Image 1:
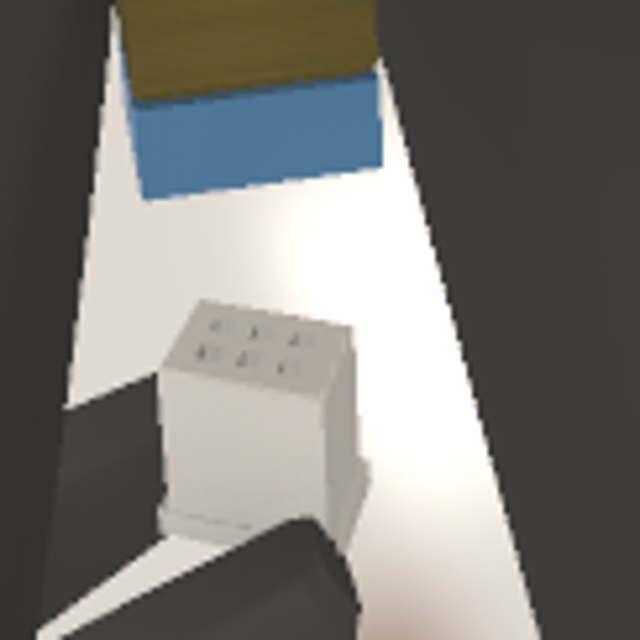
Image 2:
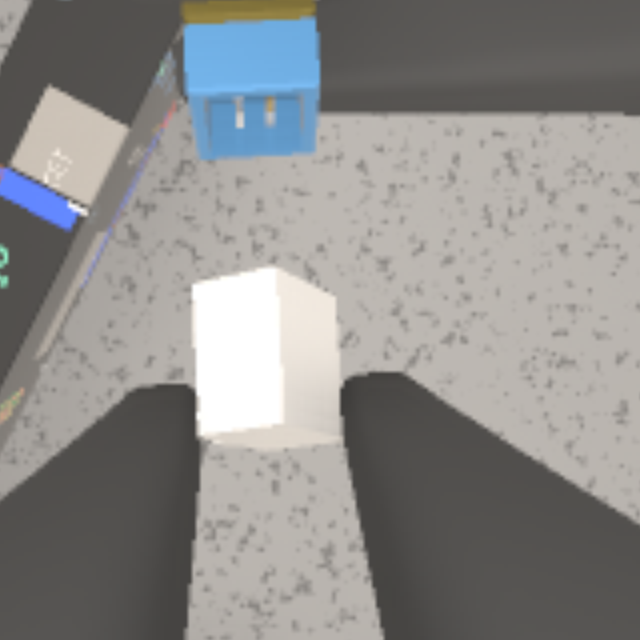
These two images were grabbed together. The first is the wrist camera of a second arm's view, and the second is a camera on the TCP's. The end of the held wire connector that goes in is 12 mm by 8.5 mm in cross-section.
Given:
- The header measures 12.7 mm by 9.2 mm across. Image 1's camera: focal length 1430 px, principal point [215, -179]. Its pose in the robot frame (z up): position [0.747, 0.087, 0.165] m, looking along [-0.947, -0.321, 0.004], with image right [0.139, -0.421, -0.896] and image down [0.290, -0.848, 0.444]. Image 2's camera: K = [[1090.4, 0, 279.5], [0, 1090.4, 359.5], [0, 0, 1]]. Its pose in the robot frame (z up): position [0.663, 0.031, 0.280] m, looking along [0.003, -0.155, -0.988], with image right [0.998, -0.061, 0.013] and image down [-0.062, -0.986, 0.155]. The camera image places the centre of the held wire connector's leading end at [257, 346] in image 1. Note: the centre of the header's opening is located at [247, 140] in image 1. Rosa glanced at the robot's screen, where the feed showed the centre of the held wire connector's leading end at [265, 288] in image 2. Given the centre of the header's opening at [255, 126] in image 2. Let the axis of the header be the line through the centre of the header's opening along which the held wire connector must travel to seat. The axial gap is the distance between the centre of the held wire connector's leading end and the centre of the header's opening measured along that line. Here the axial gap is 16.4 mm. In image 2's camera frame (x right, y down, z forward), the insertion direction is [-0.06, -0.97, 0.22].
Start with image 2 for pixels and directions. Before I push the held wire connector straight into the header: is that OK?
No. Twist the held wire connector 28° clockwise, as seen from its tail end. Then slide it straight in.

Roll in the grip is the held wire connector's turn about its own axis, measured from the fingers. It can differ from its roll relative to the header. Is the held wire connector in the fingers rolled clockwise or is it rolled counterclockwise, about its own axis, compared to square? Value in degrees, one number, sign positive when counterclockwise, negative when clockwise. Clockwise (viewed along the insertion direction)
28
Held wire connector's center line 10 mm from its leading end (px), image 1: [264, 461]
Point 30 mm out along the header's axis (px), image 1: [270, 499]
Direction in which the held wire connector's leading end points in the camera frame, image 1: [-0.06, -0.95, -0.30]
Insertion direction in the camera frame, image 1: [-0.06, -0.95, -0.30]
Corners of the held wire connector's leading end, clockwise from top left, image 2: [192, 281], [275, 263], [334, 294], [257, 309]
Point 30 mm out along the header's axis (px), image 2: [272, 433]
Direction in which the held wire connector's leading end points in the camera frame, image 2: [-0.06, -0.97, 0.22]
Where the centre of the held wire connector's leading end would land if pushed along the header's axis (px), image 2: [256, 124]
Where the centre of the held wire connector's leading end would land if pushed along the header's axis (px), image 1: [243, 142]

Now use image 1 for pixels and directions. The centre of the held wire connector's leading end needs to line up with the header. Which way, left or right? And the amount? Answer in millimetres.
0.3 mm right
